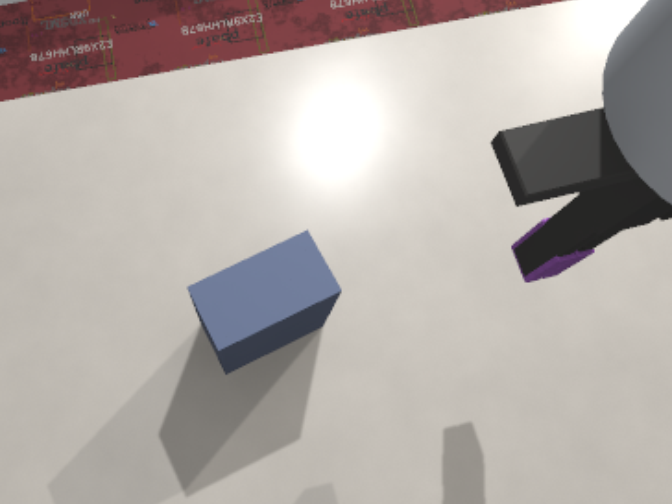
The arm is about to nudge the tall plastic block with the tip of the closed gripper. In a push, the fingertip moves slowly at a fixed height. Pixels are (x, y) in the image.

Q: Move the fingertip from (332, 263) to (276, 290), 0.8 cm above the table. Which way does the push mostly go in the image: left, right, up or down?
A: left

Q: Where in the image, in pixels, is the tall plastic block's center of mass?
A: (262, 309)

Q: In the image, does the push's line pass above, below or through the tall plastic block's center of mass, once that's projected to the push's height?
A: Above it

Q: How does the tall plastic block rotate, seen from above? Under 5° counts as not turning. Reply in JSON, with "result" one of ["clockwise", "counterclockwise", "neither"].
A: {"result": "counterclockwise"}
